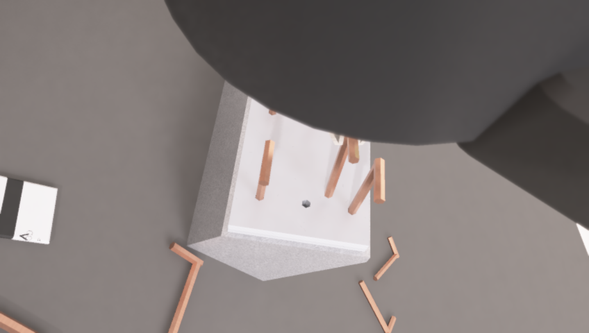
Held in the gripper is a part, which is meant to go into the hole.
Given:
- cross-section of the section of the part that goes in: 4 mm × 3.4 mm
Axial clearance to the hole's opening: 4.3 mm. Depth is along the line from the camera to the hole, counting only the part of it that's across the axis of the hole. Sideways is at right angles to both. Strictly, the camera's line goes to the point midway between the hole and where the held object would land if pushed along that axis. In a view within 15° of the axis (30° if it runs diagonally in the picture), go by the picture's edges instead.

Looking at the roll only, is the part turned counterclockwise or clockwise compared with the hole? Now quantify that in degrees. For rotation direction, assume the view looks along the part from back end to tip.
Unclear from this view: somewhere between 11.0° clockwise and 19.0° counterclockwise. A closer look or another angle would help.
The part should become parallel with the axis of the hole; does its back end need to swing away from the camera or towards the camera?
Towards
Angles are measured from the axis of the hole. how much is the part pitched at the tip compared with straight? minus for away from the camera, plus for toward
+5.5°
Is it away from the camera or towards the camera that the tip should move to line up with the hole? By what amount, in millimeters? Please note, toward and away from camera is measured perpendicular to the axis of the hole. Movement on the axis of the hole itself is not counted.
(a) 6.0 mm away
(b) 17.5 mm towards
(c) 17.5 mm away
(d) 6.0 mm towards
d
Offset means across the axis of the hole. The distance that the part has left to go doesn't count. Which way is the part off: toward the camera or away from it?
Away from the camera, 6.0 mm.
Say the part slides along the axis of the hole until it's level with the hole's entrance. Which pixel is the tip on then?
[326, 199]
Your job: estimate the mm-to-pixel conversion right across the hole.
2.3
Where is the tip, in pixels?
[328, 194]
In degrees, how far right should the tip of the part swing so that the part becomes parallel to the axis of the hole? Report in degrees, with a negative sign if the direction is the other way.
-2.9
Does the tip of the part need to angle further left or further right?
Further left
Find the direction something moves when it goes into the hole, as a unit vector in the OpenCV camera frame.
[-0.15, 0.52, 0.84]
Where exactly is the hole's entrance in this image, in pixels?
[306, 203]
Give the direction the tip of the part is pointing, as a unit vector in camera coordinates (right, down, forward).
[-0.14, 0.61, 0.78]
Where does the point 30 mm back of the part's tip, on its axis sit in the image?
[343, 151]
